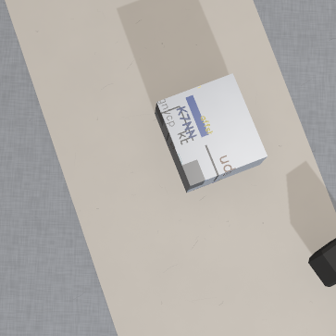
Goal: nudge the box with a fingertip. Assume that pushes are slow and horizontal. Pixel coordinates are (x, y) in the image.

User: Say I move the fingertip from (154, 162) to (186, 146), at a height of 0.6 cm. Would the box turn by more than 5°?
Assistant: No
